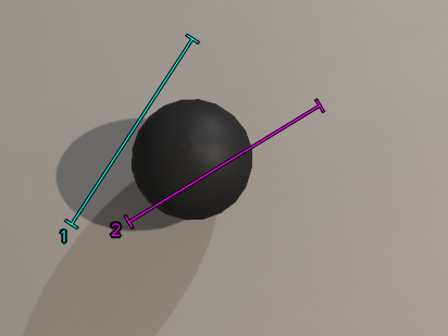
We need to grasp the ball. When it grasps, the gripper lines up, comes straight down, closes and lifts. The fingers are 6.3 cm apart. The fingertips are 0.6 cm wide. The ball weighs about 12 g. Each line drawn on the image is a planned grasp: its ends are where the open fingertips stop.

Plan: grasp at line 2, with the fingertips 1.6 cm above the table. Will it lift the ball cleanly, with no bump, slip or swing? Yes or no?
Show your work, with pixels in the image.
Open fingertips: [128, 221] and [319, 105]
Way in: clear.
The fingers overlap it by 1.7 cm from their tips.
Width at the pads: 3.3 cm
Once gripped, the pads press on it about 10° from head-on.
Weight: about 12 g
Center of mass: [192, 159], 0.6 cm horizontally from the middle of where it's gripped
The pads can hold that.
Answer: Yes
